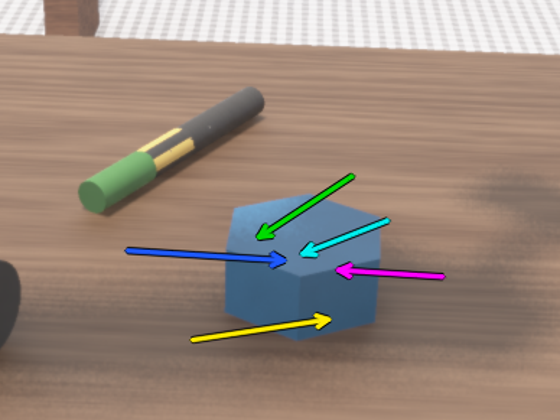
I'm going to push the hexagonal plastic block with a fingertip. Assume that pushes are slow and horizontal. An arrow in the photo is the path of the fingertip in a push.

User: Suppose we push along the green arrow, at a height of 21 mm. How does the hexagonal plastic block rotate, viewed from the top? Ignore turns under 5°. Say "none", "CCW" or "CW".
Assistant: CCW
